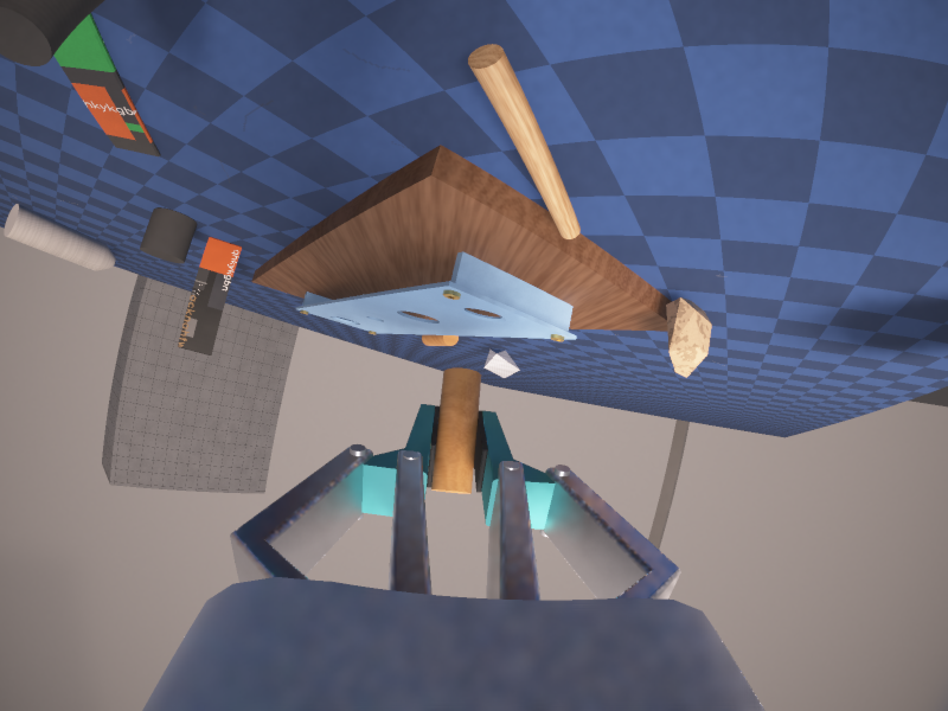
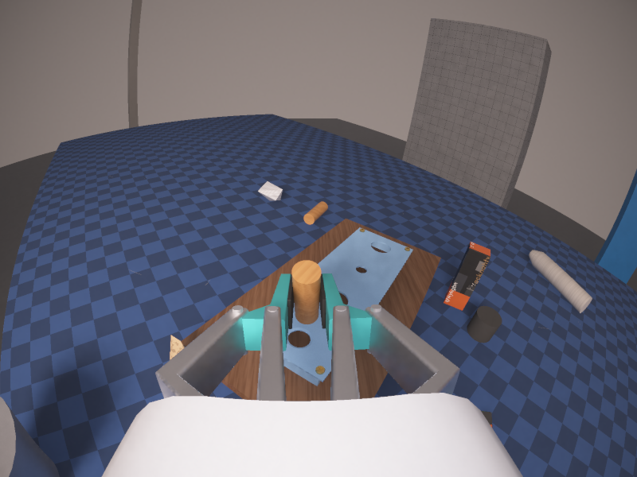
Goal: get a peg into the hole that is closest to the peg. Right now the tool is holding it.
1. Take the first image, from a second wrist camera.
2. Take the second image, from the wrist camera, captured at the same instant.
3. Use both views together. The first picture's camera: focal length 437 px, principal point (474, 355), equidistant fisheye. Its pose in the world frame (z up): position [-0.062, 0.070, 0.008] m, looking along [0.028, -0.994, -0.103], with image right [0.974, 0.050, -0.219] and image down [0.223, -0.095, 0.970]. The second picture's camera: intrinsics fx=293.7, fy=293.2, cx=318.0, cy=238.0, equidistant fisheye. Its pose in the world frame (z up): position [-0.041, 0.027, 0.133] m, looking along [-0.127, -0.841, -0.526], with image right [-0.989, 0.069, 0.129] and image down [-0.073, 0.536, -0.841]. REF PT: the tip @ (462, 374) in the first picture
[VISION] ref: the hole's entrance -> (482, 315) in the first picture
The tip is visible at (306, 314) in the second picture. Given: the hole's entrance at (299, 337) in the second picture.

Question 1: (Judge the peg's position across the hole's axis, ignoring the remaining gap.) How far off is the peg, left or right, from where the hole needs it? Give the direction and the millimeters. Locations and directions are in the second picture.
2.6 mm right

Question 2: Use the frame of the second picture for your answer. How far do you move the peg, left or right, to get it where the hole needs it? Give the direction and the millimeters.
2.6 mm left

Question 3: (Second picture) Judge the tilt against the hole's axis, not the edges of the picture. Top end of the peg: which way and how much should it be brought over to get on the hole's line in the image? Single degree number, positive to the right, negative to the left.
4.5°

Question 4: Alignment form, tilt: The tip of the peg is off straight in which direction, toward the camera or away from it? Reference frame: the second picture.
The tip is off straight by 15.9° away from the camera.

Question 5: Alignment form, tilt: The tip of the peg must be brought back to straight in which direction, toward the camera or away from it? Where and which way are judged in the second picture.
The tip must be brought back 15.9° toward the camera.
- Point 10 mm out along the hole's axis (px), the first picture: (477, 339)
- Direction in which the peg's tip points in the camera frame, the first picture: [0.08, -0.93, 0.35]
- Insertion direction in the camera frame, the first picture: [0.22, -0.97, 0.10]
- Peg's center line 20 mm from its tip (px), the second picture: (306, 297)
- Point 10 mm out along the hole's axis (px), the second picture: (300, 328)
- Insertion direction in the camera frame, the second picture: [-0.13, 0.84, 0.53]
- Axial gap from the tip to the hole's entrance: 24.5 mm
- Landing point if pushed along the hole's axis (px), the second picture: (303, 338)
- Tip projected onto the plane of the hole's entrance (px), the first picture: (476, 313)
